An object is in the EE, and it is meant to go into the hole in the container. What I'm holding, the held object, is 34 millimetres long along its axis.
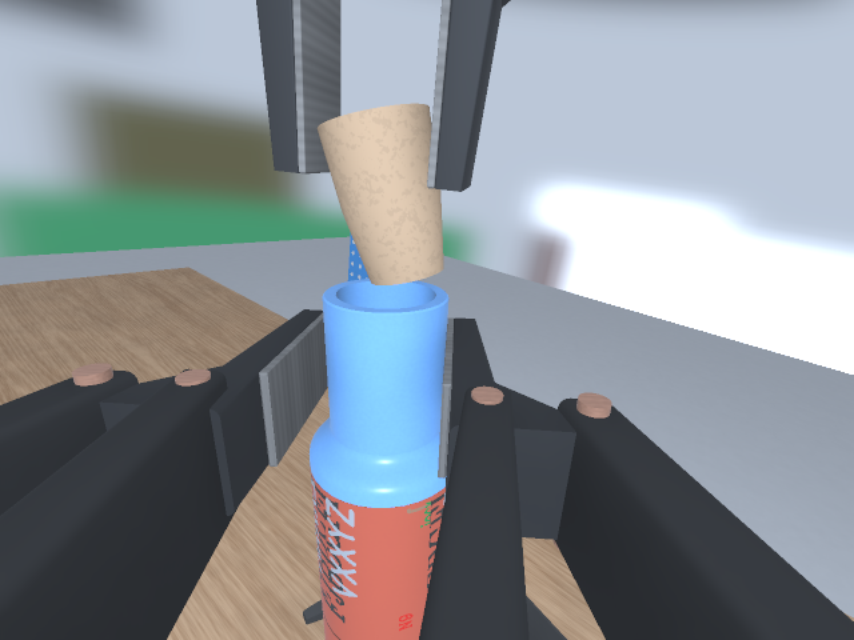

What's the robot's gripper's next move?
Tilt the object's rear end 13° to the right and 2° toward the viewer, pivoting on its tip. Shift the object 4.9 mm to the left and 3.5 mm toward the viewer. Then slide it straight in.
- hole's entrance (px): x=386, y=293
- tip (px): x=407, y=274
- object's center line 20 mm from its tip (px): x=388, y=188
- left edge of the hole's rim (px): x=336, y=292
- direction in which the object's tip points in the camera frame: [0.18, 0.92, 0.34]
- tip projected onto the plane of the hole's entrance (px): x=407, y=289
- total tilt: 13°
